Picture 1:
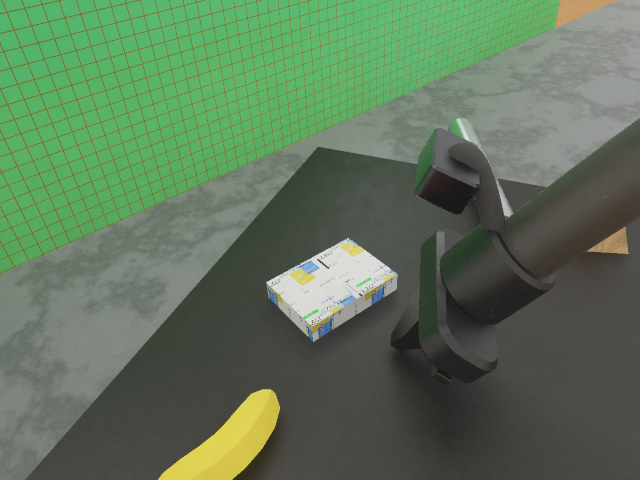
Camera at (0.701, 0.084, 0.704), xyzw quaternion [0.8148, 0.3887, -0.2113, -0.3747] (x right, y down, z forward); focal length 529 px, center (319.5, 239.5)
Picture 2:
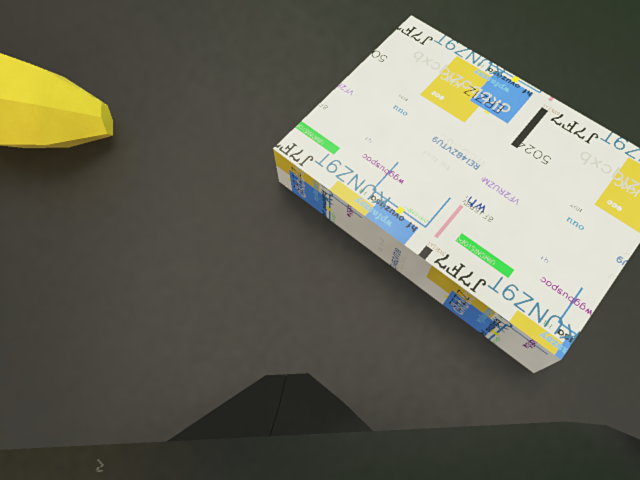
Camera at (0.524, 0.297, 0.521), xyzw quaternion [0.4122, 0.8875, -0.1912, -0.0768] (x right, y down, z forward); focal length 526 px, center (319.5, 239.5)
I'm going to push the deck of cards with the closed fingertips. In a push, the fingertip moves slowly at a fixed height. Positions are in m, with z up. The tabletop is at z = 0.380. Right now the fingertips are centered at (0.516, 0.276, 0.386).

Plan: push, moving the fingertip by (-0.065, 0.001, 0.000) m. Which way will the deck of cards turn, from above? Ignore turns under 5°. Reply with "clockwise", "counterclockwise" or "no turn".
no turn

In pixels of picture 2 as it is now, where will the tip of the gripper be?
(442, 214)

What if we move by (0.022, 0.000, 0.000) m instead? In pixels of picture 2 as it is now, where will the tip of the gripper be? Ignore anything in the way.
(226, 461)

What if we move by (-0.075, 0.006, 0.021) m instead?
(494, 160)

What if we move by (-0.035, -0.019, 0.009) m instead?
(322, 231)
